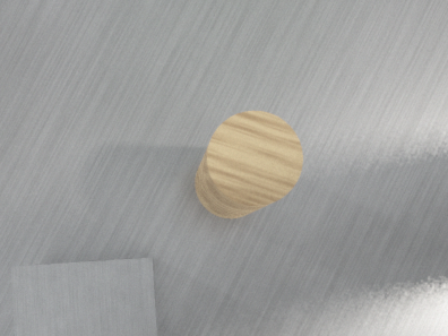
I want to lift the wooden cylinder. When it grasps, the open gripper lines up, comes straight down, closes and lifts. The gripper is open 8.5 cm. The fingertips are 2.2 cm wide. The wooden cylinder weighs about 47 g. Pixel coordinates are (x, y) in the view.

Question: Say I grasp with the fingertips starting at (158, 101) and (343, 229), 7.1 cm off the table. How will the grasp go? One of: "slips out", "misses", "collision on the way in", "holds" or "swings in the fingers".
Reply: holds
